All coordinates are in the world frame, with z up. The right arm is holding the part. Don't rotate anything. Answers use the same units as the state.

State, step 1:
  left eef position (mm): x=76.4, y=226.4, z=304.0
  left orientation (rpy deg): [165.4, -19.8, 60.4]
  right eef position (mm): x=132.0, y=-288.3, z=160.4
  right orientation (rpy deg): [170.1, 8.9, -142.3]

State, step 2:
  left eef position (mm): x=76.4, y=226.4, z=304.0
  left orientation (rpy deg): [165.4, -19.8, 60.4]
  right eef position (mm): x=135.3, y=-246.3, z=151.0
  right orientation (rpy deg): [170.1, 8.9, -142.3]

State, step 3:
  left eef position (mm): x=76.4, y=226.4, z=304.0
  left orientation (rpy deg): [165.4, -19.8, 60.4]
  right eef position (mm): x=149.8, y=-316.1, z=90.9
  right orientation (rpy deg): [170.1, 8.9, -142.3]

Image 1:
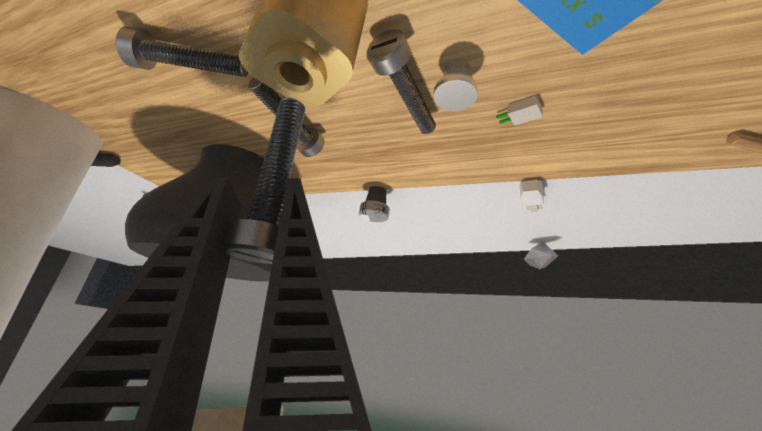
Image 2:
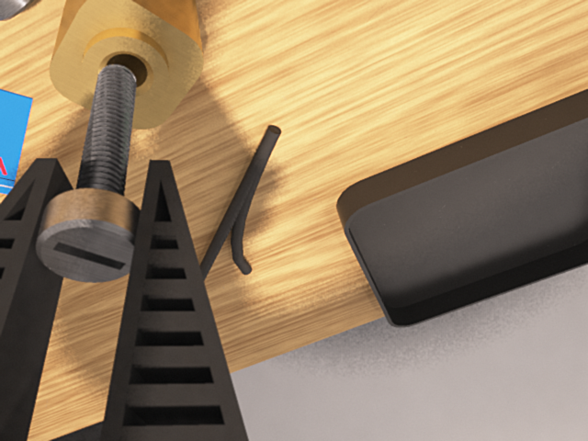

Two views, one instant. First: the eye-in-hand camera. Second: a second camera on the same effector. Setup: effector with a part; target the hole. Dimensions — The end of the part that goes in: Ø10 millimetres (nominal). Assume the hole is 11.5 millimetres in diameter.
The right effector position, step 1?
x=132.0, y=-288.3, z=160.4

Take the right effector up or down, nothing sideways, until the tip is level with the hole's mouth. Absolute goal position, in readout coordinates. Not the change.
x=149.8, y=-316.1, z=81.3
